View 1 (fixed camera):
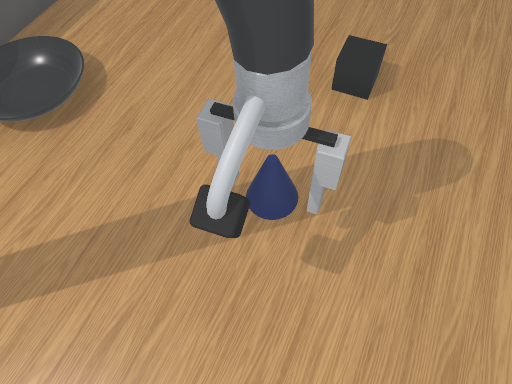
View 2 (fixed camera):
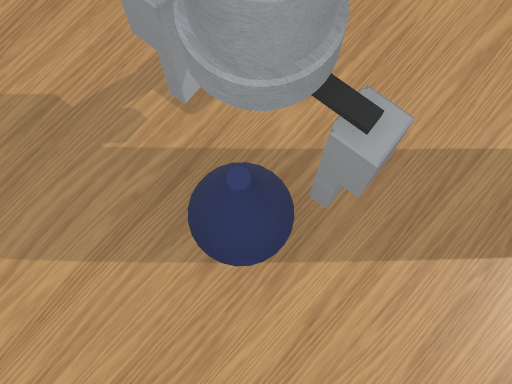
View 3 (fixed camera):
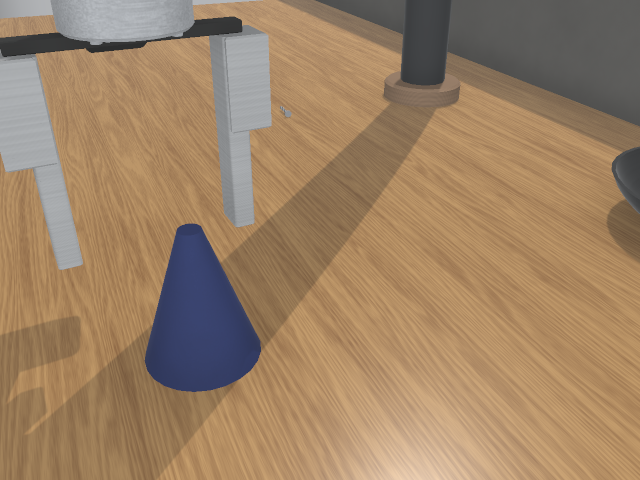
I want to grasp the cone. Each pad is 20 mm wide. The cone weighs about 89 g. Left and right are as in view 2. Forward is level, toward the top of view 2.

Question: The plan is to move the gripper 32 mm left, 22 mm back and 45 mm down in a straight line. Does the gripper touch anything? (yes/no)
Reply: yes
